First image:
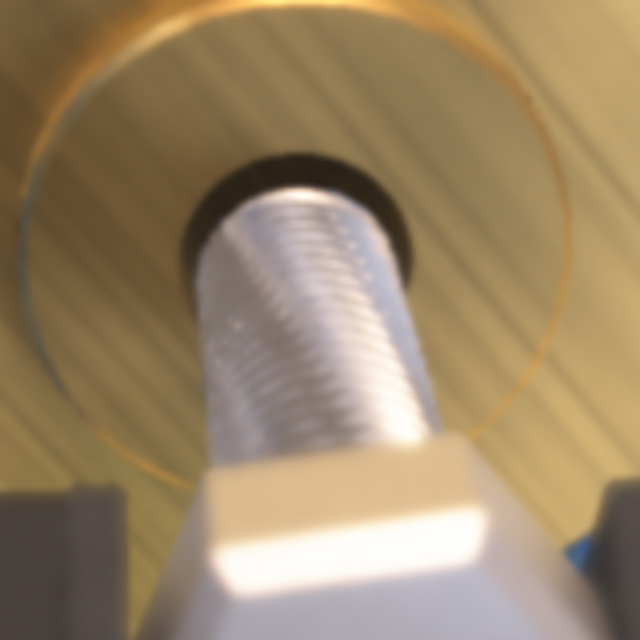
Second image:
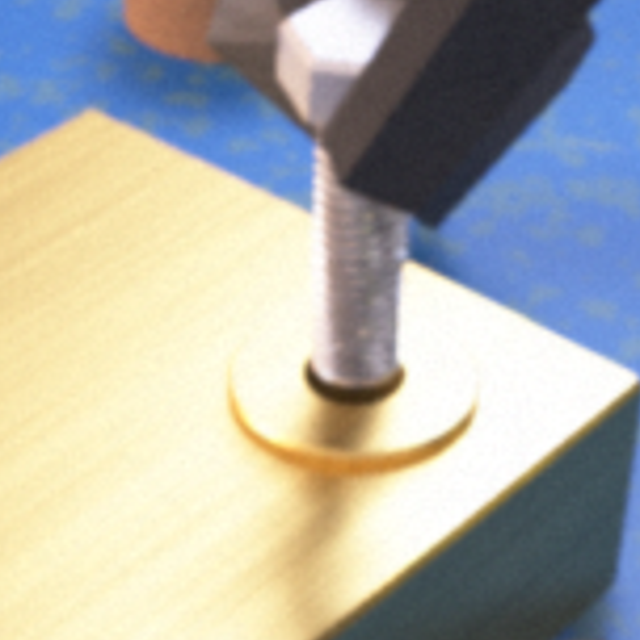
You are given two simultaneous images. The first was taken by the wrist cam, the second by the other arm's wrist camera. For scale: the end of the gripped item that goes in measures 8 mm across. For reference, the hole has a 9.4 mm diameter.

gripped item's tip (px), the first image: (295, 279)
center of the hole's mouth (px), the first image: (295, 263)
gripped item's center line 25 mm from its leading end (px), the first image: (352, 597)
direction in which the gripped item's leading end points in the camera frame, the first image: [-0.01, -0.45, 0.89]
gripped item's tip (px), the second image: (356, 360)
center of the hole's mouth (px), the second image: (354, 373)
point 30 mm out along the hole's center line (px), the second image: (366, 75)
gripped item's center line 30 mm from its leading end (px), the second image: (369, 60)
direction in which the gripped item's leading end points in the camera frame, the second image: [-0.09, 0.71, 0.70]
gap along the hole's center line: 1.5 mm
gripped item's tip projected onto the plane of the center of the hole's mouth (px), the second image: (355, 373)
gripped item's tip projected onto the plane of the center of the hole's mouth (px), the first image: (293, 265)
